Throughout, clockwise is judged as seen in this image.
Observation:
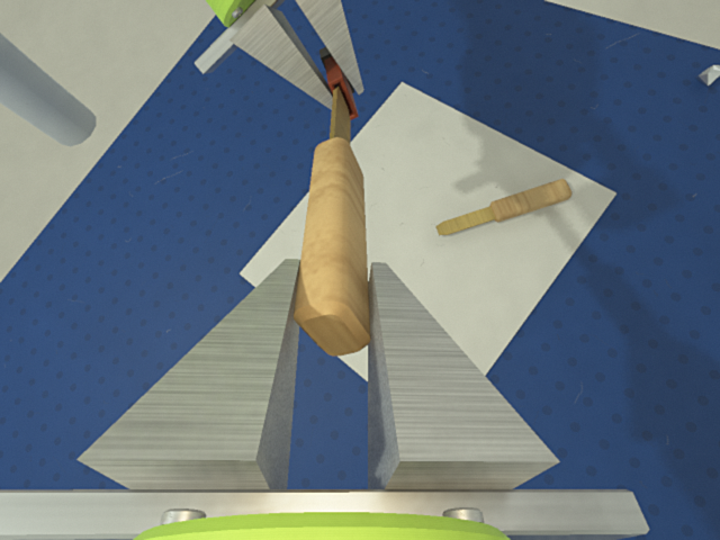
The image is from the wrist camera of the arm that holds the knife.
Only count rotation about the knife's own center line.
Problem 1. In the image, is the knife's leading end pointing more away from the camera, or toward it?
Away
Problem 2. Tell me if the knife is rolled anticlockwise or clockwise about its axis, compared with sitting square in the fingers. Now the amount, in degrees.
Anticlockwise, 26 degrees
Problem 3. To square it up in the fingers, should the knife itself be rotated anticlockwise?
No
